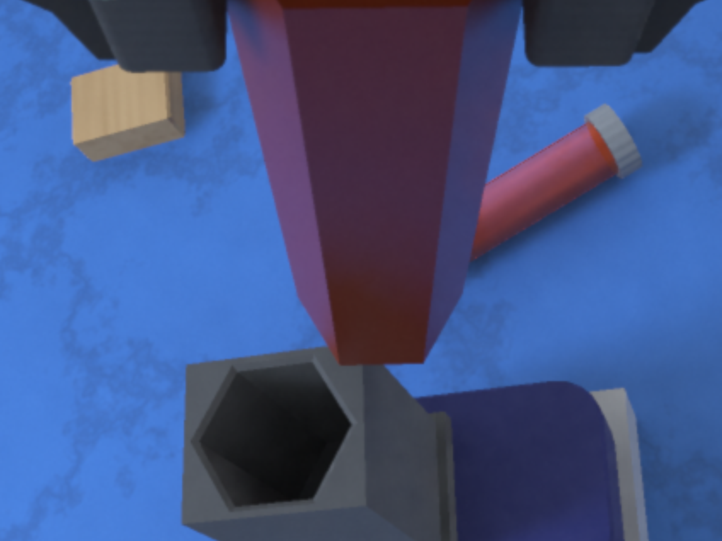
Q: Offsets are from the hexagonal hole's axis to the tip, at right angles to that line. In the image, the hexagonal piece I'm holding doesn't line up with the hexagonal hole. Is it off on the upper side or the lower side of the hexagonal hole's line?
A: upper
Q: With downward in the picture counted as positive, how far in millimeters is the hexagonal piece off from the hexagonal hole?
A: -20.4 mm
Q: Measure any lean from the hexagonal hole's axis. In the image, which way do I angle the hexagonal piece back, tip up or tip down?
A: Tip down
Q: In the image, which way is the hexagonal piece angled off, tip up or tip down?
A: Tip up
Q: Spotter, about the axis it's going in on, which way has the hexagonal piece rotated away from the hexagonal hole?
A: Clockwise
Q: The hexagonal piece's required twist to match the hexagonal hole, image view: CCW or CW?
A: CCW
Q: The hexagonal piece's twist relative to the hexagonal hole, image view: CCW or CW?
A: CW
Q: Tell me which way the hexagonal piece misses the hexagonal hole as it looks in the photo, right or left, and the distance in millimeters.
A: Right, 21.4 millimeters
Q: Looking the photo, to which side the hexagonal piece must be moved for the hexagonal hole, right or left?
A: Left
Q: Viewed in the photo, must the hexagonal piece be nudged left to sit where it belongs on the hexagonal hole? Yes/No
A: Yes
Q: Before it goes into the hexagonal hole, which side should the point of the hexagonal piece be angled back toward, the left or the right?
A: It should be angled back toward the right.
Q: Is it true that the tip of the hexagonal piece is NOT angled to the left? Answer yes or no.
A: no
